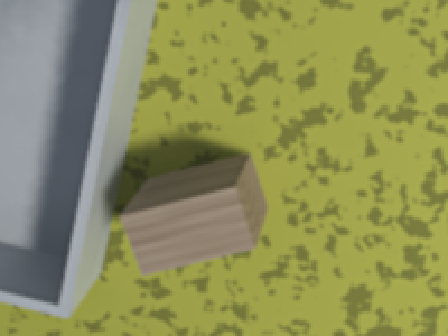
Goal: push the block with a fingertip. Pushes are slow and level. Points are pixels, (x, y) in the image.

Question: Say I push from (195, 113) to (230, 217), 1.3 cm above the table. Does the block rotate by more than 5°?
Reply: Yes
